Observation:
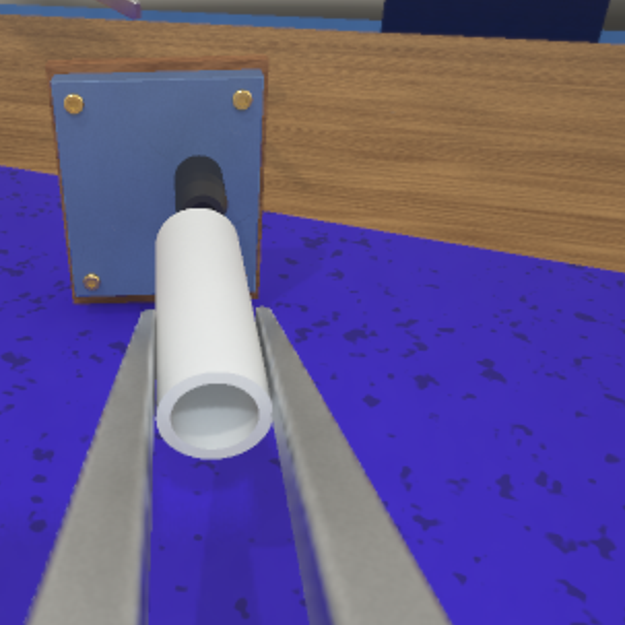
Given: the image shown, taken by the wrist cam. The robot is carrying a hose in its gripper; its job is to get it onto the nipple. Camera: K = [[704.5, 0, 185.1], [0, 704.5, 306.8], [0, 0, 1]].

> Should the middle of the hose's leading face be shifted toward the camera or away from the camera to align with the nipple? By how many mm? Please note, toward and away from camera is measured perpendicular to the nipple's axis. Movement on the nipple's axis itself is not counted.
2.1 mm away
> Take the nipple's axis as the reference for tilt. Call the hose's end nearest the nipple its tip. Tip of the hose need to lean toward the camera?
No
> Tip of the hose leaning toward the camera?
Yes
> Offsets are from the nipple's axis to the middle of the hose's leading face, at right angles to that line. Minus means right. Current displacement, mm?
1.9 mm
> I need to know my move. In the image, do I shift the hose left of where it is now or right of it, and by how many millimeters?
Right of it, 1.9 mm
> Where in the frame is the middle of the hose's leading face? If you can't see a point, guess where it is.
[197, 244]
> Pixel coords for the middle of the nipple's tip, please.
[202, 214]
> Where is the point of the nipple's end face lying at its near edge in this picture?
[200, 195]
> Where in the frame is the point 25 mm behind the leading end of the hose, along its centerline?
[203, 309]
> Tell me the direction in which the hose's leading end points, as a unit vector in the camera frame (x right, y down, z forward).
[-0.04, -0.56, 0.83]
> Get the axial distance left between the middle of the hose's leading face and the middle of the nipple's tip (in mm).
20.1
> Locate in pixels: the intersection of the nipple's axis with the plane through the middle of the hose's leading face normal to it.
[206, 252]
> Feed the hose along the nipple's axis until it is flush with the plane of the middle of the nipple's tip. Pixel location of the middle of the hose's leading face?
[193, 207]
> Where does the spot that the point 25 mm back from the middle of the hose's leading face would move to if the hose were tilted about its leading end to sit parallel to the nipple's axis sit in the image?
[202, 304]
